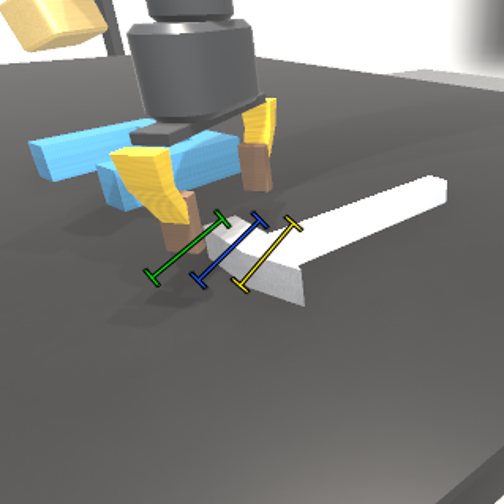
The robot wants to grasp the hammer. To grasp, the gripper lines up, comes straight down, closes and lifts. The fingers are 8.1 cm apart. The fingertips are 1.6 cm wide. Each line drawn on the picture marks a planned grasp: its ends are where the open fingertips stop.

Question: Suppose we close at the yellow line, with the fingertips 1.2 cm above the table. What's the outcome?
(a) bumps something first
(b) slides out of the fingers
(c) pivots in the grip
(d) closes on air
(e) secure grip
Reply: e
